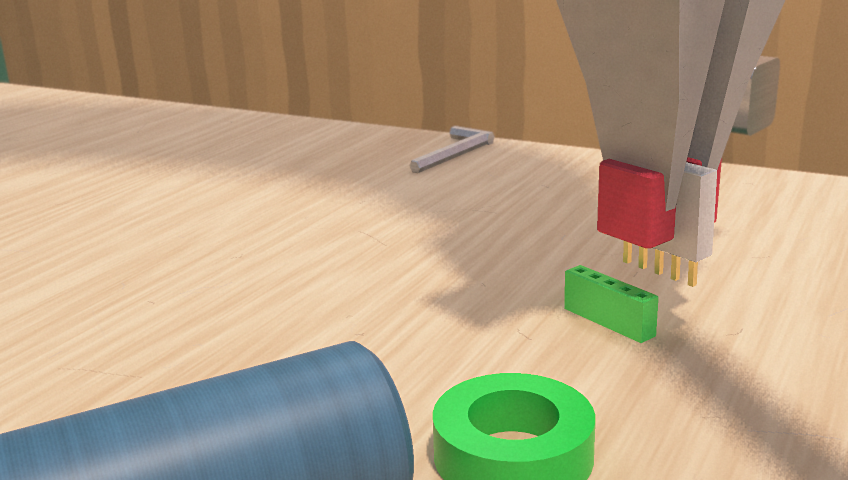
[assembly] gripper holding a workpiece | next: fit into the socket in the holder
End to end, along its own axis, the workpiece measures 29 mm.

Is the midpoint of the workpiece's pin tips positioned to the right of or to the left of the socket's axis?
right
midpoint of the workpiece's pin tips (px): (658, 273)
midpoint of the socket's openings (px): (610, 282)
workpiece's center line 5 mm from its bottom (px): (659, 254)
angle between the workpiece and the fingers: 1°
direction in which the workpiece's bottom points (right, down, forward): [0.06, 0.93, 0.36]
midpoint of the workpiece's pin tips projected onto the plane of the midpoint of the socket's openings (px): (658, 281)
